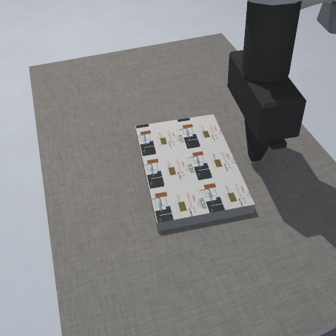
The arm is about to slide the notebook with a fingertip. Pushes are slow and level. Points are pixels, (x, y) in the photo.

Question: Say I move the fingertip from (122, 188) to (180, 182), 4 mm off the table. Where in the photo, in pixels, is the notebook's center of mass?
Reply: (189, 165)

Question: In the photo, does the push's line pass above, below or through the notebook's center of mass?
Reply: Below it

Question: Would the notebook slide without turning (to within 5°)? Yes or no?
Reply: No
